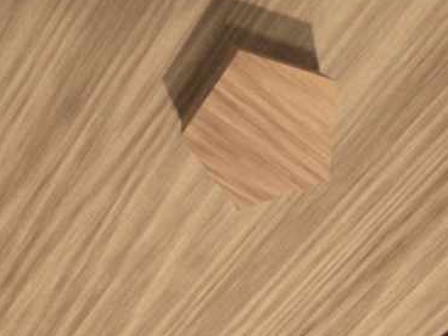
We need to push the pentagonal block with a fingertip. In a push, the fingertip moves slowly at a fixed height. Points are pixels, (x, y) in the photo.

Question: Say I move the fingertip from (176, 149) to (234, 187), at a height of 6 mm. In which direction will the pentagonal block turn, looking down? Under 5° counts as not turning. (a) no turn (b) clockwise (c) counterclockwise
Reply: c
